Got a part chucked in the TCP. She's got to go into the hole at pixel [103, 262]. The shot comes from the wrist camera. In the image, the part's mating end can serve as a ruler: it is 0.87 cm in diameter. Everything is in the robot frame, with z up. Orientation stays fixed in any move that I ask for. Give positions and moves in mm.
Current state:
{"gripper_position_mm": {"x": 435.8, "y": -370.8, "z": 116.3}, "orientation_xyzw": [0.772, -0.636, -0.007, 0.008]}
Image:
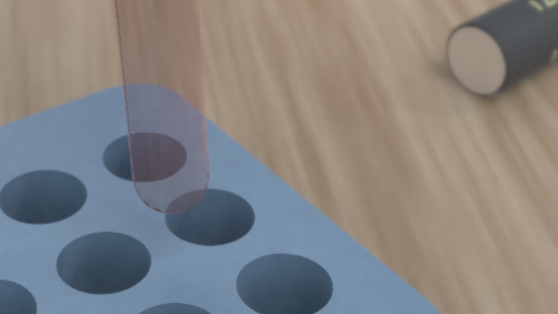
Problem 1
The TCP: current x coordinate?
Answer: 435.8 mm
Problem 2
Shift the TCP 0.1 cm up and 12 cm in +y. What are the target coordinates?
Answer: {"x": 435.8, "y": -250.8, "z": 117.3}
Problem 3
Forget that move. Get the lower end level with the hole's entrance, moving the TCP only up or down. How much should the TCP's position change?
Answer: {"x": 0.0, "y": 0.0, "z": -7.1}
